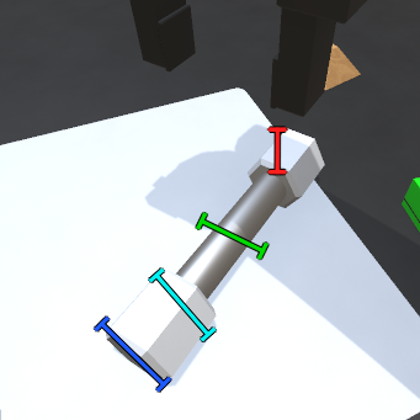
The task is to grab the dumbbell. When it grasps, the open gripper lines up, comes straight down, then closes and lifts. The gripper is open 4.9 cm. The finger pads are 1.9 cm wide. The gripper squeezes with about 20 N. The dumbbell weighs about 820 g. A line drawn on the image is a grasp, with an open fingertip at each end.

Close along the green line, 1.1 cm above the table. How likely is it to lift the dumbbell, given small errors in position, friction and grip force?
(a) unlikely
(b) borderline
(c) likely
c
